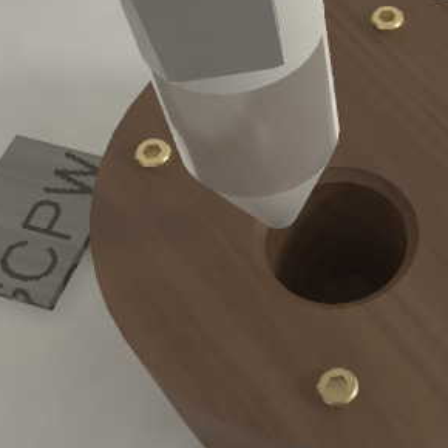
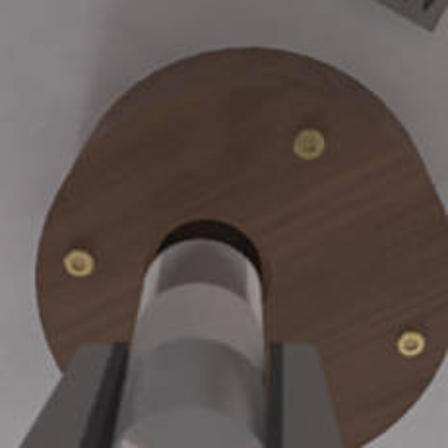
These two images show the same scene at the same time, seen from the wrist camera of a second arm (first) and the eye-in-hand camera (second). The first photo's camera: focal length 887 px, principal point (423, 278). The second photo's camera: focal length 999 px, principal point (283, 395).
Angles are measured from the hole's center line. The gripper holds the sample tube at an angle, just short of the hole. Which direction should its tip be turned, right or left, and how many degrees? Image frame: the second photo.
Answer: Right, 2 degrees

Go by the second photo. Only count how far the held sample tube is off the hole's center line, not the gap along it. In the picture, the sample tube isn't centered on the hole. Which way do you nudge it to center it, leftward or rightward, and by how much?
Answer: Rightward, 1 mm

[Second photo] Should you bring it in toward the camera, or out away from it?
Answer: Out away from it

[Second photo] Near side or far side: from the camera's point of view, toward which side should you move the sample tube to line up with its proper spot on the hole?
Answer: Far side
